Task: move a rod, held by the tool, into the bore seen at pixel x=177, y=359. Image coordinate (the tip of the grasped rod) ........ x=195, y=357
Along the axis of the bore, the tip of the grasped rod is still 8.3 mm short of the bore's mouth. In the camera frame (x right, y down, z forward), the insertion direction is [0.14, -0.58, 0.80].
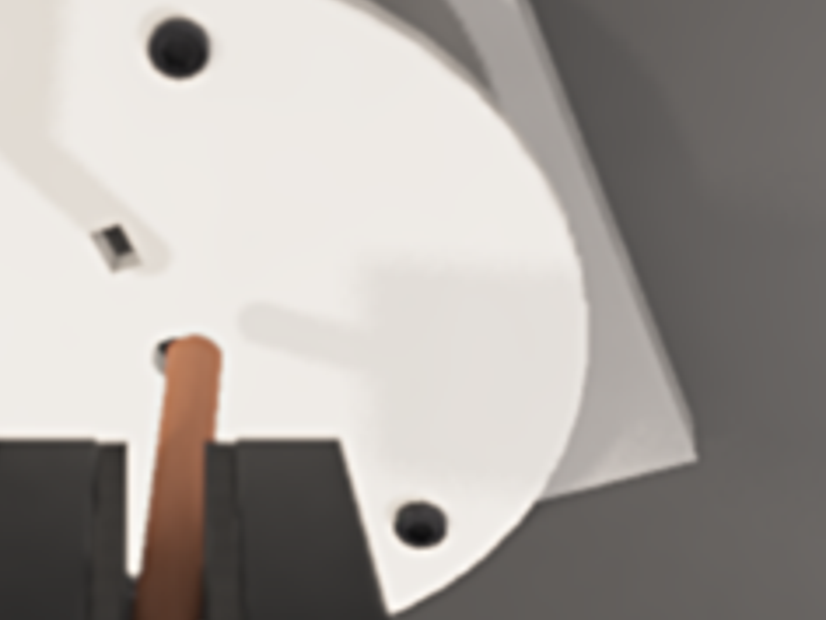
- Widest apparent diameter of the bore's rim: 56 px
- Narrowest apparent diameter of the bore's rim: 45 px
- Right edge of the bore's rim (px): x=205, y=365
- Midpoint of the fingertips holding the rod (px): x=166, y=569
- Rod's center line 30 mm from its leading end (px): x=170, y=584
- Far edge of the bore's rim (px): x=173, y=381
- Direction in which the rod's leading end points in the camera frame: [0.08, -0.54, 0.84]
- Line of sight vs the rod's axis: 34 deg
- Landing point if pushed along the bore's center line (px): x=207, y=302
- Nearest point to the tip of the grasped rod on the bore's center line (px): x=165, y=414
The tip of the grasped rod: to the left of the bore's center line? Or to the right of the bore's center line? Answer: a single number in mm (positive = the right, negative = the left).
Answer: 1.5
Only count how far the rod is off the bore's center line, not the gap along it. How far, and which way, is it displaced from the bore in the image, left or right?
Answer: 1.5 mm right
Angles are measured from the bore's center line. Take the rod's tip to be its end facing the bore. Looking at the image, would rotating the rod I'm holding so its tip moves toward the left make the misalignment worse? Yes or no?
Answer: Yes
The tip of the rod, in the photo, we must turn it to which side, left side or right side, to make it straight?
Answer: right
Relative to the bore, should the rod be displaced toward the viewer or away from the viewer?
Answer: Away from the viewer
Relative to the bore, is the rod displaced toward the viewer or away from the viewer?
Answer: Toward the viewer
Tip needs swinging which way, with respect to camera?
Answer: Toward the camera.
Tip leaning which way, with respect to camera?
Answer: Away from the camera.
